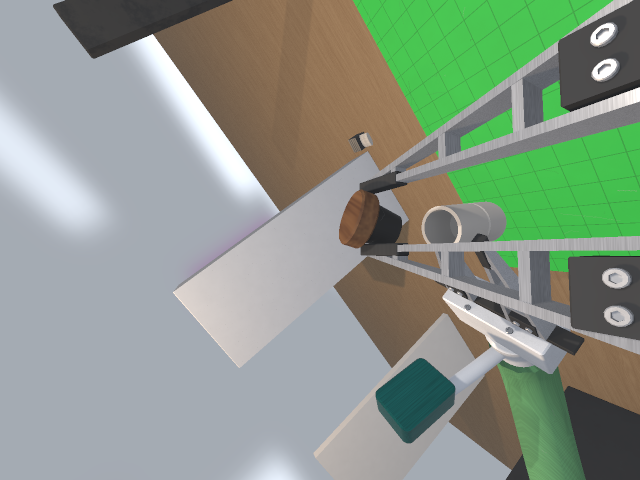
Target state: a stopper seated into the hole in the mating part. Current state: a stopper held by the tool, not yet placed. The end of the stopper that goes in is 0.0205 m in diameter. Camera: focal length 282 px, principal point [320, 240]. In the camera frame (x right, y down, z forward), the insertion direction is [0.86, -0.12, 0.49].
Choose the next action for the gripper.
Tilt the stopper's tail end 25 degrees toward the bottom of the picture and 15 degrees to the near side, pivoting on its leading end. Shift the stopper 2.5 mm toward the bottom of the picture and 6.4 mm to the near side. Then slide it straight in.
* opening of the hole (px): [440, 228]
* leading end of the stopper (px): [392, 231]
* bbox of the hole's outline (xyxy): [424, 209, 458, 248]
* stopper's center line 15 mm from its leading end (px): [366, 222]
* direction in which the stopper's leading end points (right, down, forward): [0.93, 0.30, 0.22]
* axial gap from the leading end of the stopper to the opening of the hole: 29.0 mm
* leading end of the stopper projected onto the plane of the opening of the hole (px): [430, 225]
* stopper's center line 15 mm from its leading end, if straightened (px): [370, 234]
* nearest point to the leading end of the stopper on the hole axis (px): [402, 234]
